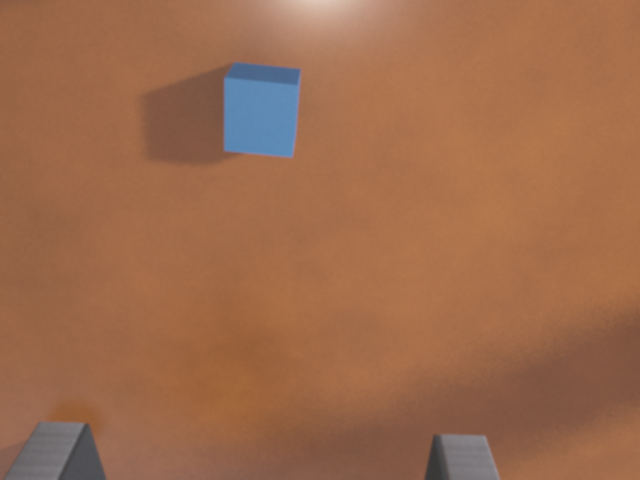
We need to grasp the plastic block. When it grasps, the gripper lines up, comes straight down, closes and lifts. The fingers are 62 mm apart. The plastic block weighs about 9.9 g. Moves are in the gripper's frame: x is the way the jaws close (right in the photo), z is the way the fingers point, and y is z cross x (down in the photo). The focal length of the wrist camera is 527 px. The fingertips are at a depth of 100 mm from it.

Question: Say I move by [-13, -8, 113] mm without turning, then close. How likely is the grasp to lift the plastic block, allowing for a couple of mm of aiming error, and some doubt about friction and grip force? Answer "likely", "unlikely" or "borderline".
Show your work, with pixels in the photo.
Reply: Open fingertips: [176, 169] and [346, 174]
Their height above the table: 8 mm
Way in: clear.
Between the pads: nothing. They close 2 mm to the side of it.
Answer: unlikely

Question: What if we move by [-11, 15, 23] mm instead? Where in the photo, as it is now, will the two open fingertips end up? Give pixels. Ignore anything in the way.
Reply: [104, 410] and [359, 418]

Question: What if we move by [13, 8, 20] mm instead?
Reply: [196, 403] and [465, 412]

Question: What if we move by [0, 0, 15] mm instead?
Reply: [125, 395] and [415, 405]
